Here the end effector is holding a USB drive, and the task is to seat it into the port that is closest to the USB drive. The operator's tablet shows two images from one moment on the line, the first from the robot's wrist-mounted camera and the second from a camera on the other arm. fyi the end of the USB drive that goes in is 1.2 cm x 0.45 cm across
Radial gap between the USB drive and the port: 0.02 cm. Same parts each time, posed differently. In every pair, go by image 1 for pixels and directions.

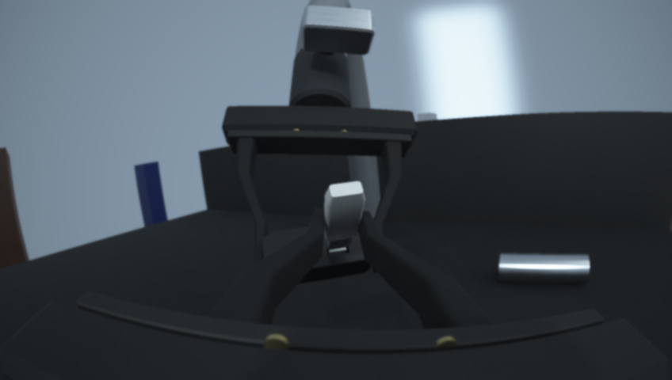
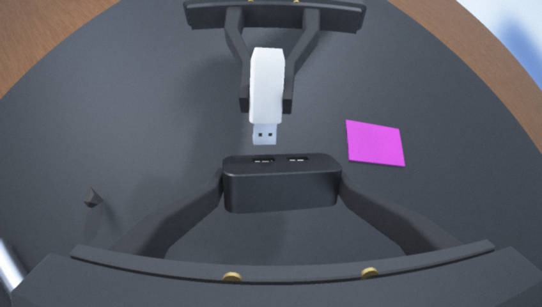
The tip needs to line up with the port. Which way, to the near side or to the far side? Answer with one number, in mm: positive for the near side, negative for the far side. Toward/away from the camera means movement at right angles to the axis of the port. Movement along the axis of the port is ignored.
0.0
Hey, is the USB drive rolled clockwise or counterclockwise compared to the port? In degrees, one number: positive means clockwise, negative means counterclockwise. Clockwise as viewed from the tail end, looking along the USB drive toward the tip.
0
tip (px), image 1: (339, 243)
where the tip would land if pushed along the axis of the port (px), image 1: (338, 250)
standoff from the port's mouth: 9.3 mm

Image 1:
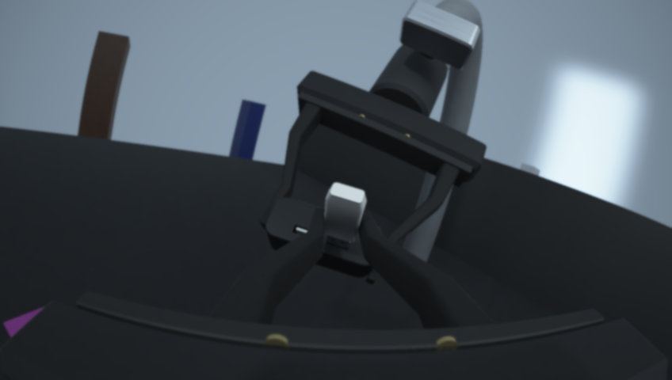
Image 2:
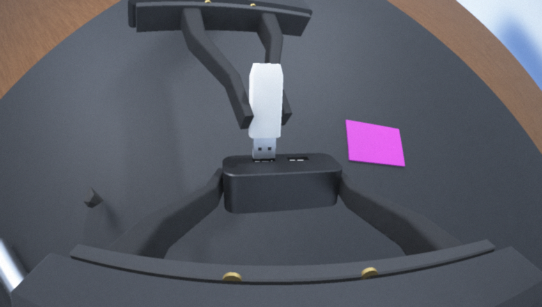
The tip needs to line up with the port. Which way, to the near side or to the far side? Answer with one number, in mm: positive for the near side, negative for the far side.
0.0
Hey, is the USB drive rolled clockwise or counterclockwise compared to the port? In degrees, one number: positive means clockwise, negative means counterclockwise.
0
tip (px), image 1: (338, 241)
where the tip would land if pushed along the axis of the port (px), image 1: (338, 242)
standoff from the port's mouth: 1.5 mm

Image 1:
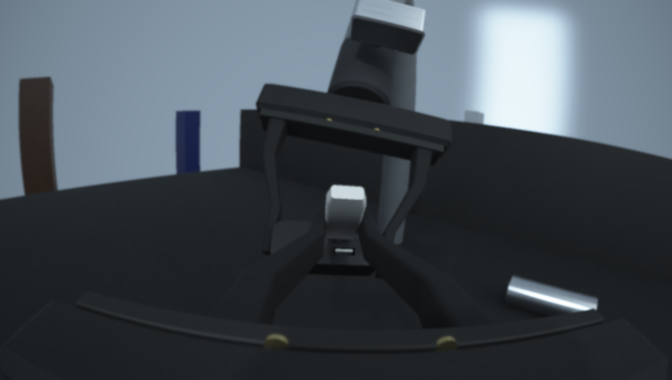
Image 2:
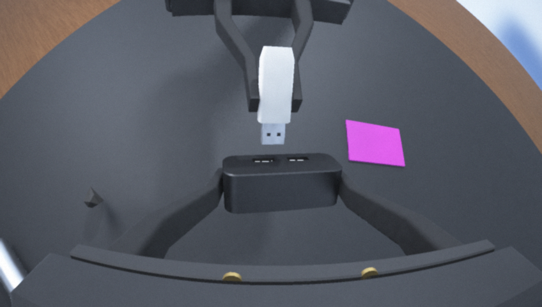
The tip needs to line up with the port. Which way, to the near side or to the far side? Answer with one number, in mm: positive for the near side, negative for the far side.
+1.0
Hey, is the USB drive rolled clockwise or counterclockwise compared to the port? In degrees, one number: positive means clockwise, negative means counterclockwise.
+1
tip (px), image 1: (338, 241)
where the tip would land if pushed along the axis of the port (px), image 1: (337, 247)
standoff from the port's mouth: 10.1 mm
